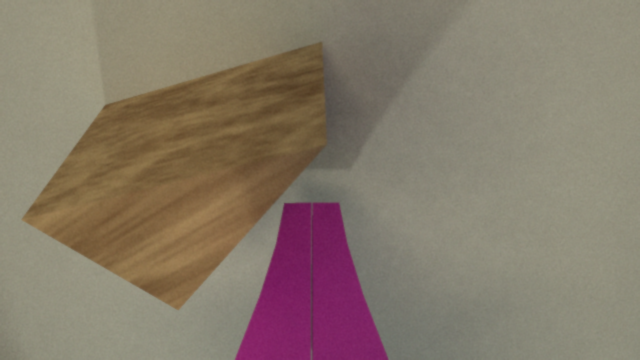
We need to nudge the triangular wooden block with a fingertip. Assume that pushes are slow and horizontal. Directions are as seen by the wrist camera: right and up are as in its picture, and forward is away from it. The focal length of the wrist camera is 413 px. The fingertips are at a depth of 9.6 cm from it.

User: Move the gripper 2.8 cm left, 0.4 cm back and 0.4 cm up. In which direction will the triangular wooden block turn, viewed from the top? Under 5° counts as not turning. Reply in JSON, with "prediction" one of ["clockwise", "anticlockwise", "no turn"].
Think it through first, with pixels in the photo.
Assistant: The push goes from (311, 226) to (185, 210).
In the photo, it goes mostly left.
The center of mass is at (192, 168). Projected to the push's height, it's at (195, 158).
The push's line passes below the center of mass.
Pushing left, below the center of mass, turns it clockwise.
Answer: {"prediction": "clockwise"}
